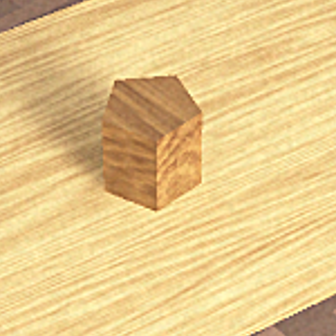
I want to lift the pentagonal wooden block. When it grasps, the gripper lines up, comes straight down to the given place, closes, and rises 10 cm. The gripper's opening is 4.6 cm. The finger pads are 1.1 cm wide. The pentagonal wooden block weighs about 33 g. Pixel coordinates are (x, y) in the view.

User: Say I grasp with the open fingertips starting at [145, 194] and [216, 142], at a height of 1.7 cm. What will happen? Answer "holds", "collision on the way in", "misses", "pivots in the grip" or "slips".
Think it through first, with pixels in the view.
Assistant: Way in: clear.
The fingers overlap it by 2.6 cm from their tips.
Width at the pads: 3.0 cm
Once gripped, the pads press on it about 20° from head-on.
Weight: about 33 g
Center of mass: [150, 141], 1.8 cm horizontally from the middle of where it's gripped
The pads can hold that.
Answer: holds
